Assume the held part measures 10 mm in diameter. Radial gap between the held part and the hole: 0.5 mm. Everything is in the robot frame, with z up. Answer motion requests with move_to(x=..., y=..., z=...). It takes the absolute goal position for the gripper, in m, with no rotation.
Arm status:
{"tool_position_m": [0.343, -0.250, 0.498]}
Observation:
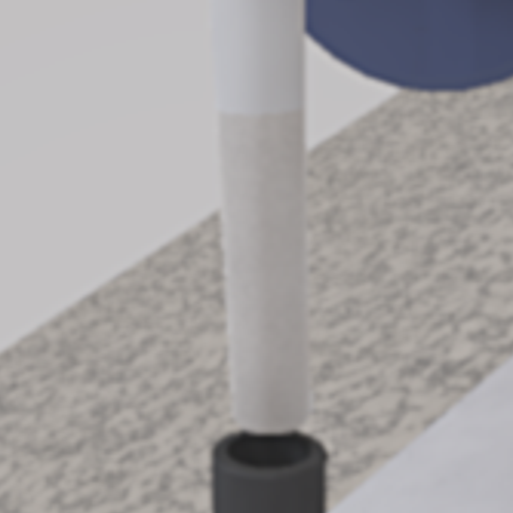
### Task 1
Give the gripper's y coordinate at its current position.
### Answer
-0.250 m

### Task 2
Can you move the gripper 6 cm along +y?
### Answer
move_to(x=0.343, y=-0.190, z=0.498)
